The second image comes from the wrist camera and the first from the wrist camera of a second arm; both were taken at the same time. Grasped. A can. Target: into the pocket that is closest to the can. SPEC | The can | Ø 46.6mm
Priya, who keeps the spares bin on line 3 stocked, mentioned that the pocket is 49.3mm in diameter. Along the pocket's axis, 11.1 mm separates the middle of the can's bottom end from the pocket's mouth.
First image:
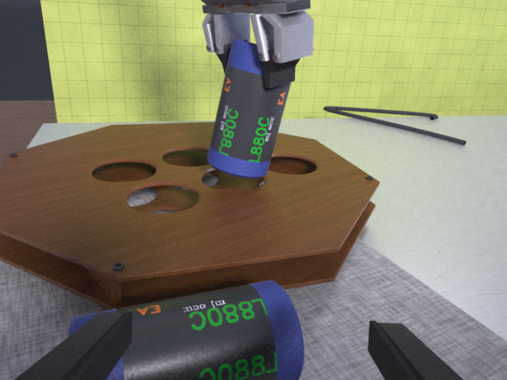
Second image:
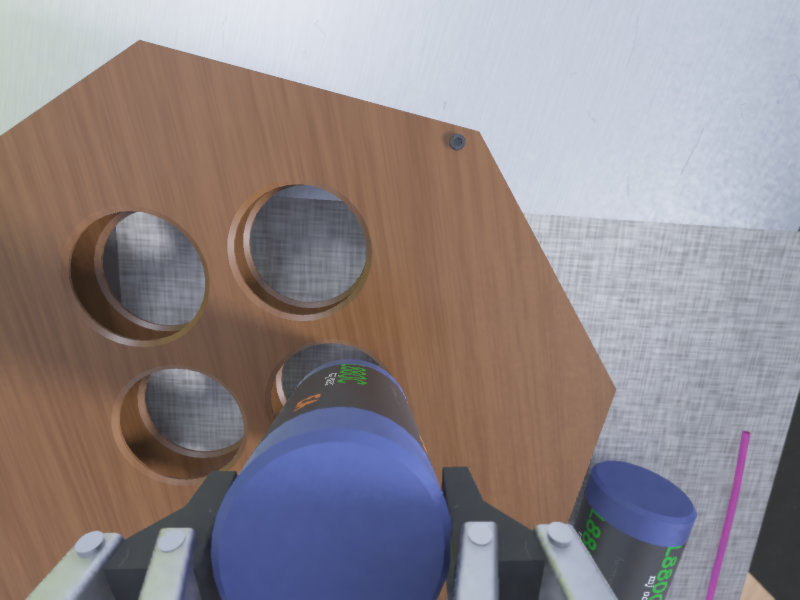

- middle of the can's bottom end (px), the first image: (236, 167)
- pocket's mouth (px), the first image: (233, 177)
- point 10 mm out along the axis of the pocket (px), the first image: (233, 165)
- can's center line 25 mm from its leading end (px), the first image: (244, 136)
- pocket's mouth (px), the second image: (331, 402)
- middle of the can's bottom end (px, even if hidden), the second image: (348, 418)
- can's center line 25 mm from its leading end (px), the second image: (346, 440)
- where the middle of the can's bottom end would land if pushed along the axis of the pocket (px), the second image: (350, 405)
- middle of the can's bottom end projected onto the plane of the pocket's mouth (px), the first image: (236, 181)

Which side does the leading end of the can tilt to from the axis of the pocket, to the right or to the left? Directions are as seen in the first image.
left

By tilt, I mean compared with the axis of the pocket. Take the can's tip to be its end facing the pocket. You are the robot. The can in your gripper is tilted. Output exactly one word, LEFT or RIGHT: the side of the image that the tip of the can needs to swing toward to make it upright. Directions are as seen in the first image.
RIGHT

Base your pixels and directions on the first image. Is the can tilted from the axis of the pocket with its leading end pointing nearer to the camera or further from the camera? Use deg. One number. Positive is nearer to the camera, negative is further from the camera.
4.1

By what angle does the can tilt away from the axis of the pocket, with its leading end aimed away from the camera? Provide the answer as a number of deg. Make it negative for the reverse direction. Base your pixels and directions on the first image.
-4.1

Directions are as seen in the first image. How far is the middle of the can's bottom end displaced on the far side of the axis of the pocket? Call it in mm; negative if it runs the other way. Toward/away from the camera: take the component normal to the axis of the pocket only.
-7

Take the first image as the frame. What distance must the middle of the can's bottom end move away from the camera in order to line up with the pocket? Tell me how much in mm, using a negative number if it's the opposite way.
7

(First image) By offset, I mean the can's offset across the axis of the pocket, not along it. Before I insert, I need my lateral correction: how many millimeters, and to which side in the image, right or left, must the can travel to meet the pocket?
2 mm, left

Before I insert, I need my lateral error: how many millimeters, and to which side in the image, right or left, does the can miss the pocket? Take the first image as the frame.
2 mm, right

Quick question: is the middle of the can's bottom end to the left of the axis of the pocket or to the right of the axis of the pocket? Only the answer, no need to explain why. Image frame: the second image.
right

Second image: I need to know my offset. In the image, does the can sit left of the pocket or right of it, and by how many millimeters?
Right of it, 8 mm
